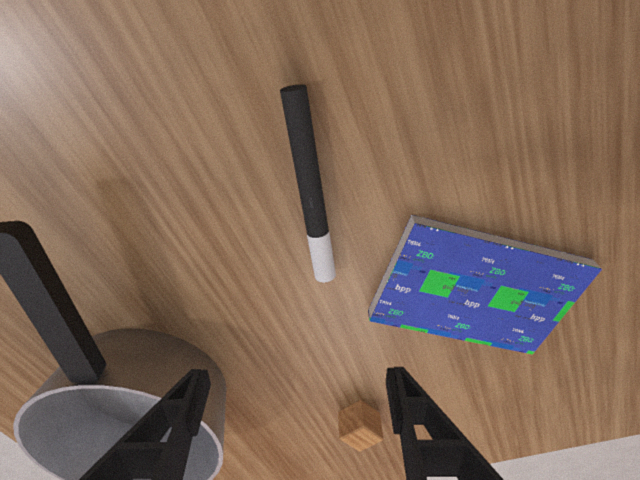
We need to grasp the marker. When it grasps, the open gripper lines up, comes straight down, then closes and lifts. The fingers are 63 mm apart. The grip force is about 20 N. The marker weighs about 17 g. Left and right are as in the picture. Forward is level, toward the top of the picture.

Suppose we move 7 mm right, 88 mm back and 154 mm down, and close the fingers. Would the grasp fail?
Yes

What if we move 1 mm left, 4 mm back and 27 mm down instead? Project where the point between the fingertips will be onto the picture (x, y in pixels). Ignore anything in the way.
[298, 328]

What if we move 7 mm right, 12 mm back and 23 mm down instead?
[318, 349]

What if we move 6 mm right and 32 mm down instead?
[314, 312]

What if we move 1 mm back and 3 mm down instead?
[298, 370]
